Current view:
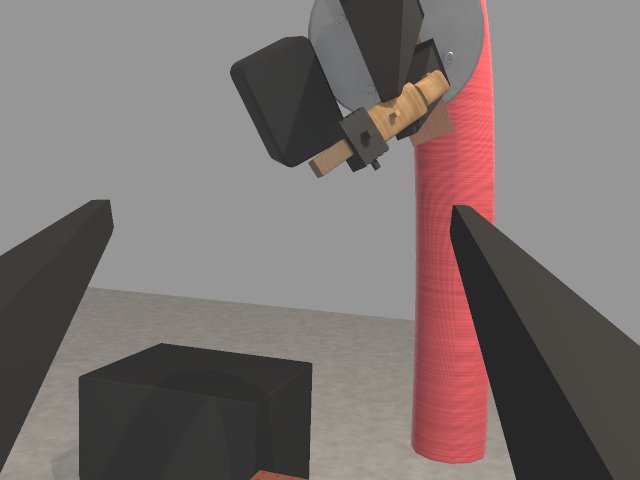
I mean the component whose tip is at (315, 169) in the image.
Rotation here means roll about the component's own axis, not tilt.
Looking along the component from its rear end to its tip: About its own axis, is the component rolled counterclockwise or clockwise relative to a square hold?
clockwise
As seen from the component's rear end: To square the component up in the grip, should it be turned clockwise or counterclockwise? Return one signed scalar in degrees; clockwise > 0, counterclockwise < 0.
-15
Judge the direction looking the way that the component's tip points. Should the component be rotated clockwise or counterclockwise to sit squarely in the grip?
counterclockwise
